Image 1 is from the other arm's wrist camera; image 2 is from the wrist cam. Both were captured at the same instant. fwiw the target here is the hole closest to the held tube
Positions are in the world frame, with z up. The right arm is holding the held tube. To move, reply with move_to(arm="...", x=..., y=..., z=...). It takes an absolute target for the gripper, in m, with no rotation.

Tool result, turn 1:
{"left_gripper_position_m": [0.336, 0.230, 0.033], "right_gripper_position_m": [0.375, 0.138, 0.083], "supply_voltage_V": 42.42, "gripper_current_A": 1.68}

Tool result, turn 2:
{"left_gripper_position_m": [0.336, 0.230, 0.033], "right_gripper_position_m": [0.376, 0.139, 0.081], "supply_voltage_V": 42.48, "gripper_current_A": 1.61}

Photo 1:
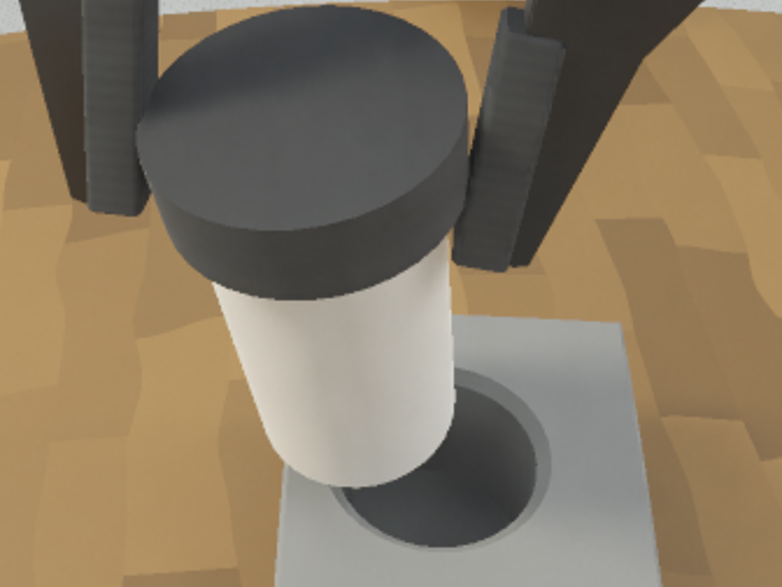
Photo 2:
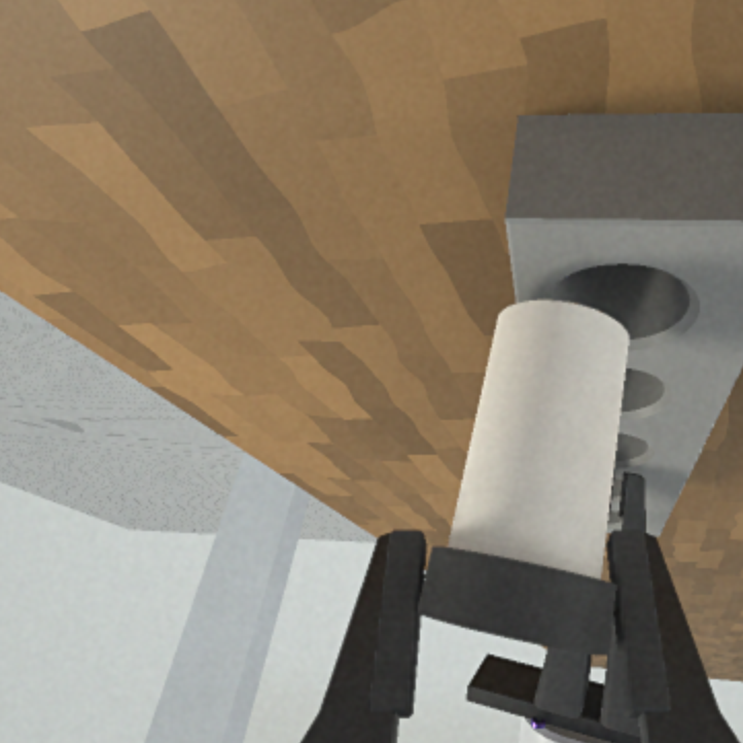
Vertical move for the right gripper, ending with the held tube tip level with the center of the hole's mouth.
move_to(arm="right", x=0.376, y=0.139, z=0.074)
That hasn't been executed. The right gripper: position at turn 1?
[0.375, 0.138, 0.083]
